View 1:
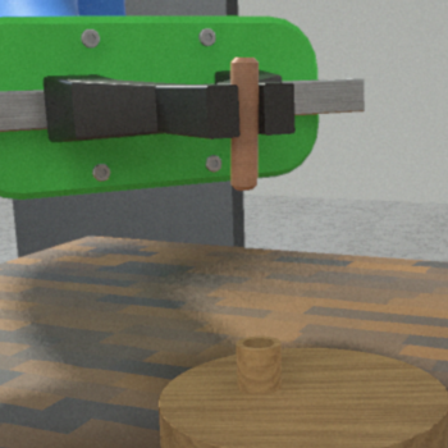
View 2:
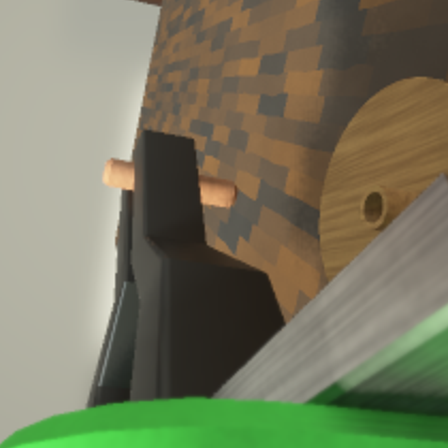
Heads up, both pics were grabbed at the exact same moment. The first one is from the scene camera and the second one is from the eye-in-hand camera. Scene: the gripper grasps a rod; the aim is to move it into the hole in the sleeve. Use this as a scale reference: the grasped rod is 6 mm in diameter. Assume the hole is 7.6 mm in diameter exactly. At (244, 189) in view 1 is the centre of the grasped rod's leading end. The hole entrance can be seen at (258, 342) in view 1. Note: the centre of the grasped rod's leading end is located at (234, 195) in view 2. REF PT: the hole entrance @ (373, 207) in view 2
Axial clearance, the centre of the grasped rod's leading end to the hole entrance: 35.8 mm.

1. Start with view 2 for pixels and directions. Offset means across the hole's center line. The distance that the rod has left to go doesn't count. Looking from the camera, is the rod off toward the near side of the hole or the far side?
Near side
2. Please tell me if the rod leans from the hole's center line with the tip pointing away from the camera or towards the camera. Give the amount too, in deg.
Towards, 2 deg
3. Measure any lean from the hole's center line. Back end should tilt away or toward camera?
toward
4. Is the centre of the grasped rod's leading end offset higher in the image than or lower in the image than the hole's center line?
Lower
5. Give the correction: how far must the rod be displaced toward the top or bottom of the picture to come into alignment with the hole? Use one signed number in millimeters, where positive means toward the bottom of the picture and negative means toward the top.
-3 mm
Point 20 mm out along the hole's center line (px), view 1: (256, 260)
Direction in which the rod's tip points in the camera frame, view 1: [-0.02, 0.96, 0.28]
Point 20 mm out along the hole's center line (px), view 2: (295, 193)
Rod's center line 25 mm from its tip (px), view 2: (123, 174)
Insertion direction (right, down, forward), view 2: [0.97, 0.18, 0.17]
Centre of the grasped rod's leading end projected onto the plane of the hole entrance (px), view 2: (380, 220)
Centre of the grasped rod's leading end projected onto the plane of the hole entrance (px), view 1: (248, 338)
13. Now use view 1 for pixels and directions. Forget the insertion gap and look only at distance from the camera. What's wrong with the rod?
Too far from the camera.
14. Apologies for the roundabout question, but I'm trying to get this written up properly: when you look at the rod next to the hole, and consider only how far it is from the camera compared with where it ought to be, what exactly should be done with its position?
Move it closer to the camera
